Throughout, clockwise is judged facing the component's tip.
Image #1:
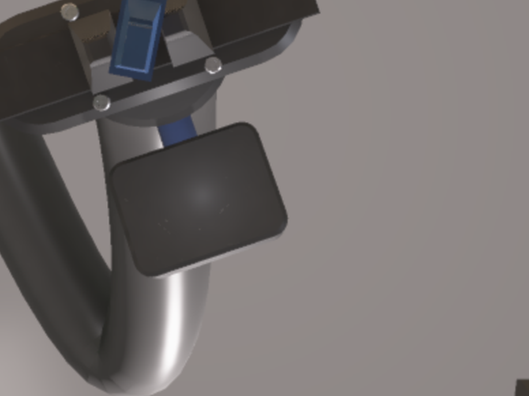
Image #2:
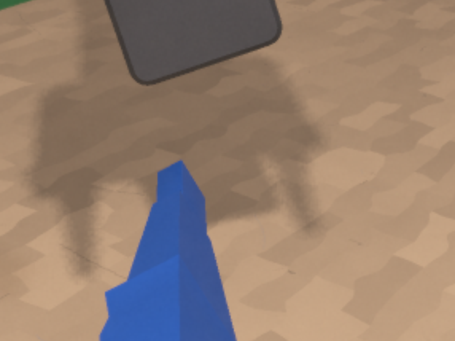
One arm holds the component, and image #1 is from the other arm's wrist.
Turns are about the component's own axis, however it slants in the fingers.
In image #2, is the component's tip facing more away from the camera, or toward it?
away

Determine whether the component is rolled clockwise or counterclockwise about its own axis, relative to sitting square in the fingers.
clockwise
